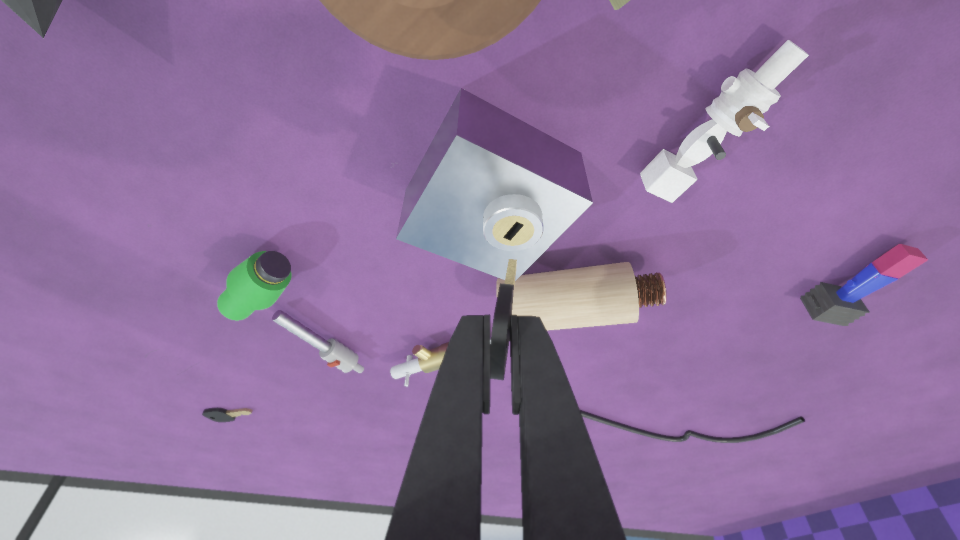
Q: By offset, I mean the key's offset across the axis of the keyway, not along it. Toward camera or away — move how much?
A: 1.5 mm toward the camera.
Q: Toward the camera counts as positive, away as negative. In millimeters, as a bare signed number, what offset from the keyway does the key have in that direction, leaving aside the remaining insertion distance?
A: -1.5
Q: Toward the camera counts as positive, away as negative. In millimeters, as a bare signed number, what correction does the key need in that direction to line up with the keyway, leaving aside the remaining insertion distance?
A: 1.5
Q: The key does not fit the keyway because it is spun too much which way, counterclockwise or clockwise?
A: counterclockwise
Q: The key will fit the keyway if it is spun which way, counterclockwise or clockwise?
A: clockwise
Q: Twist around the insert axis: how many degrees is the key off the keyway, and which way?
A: 29.4°, counterclockwise
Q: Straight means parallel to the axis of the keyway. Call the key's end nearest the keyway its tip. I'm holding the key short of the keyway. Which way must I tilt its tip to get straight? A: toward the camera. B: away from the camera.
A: A
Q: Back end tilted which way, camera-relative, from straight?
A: Toward the camera.
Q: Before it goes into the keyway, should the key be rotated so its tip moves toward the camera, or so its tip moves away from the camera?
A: It should be rotated so its tip moves toward the camera.
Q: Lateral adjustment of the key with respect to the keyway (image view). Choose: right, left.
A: Right
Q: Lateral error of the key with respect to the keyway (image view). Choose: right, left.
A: Left
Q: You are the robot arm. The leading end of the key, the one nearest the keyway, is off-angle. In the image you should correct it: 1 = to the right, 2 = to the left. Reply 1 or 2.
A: 2
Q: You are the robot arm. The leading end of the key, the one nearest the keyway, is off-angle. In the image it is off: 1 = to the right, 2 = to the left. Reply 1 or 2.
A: 1
